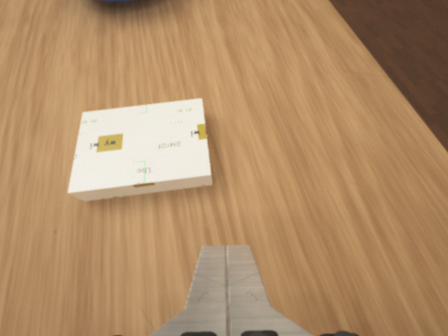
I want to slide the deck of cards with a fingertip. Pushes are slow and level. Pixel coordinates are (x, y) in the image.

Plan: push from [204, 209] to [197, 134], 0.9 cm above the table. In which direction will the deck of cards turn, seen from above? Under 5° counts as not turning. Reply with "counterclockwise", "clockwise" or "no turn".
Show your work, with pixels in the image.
In the image, it goes mostly up.
The center of mass is at [145, 147].
The push's line passes right of the center of mass.
Pushing up, right of the center of mass, turns it counterclockwise.
Answer: counterclockwise
